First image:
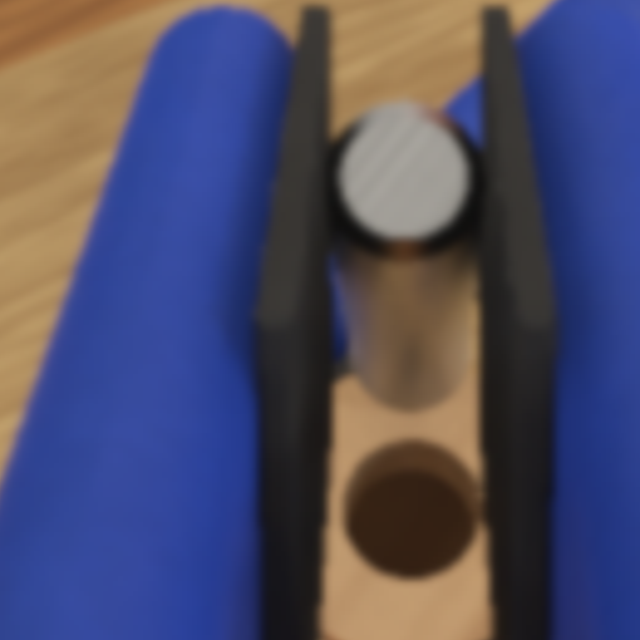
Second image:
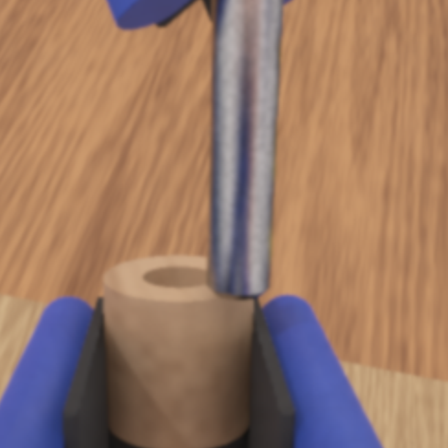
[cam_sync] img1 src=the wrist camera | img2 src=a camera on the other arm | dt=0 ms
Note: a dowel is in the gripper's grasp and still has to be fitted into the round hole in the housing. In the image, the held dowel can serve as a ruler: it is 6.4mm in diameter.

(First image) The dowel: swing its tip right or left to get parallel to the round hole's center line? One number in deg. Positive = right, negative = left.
0

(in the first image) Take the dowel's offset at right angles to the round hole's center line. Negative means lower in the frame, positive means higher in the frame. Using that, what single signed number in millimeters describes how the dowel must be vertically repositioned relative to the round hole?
-8.2 mm

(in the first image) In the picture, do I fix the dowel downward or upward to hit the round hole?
Fix it downward in the picture.

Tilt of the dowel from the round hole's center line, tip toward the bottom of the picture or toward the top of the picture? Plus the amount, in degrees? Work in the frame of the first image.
0°
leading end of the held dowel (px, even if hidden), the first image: [410, 356]
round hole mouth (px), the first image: [411, 509]
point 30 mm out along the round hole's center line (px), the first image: [411, 440]
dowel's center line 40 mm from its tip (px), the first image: [404, 194]
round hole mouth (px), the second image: [178, 276]
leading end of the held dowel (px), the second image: [238, 292]
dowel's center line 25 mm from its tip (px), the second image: [247, 28]
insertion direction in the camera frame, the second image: [0.00, 0.94, 0.35]
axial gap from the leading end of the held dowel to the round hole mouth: 0.2 mm
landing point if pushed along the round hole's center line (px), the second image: [238, 294]
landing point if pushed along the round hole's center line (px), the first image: [410, 356]
